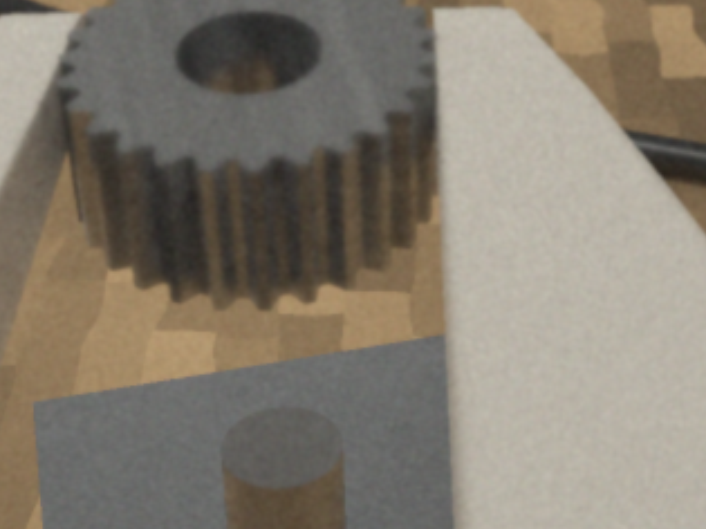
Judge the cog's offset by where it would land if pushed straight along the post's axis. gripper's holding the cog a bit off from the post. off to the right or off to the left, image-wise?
to the left
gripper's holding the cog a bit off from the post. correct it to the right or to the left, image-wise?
to the right
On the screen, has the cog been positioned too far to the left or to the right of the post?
It has been positioned too far to the left.
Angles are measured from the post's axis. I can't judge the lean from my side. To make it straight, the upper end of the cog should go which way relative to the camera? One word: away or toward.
away
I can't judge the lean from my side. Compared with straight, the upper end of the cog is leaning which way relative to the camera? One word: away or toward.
toward
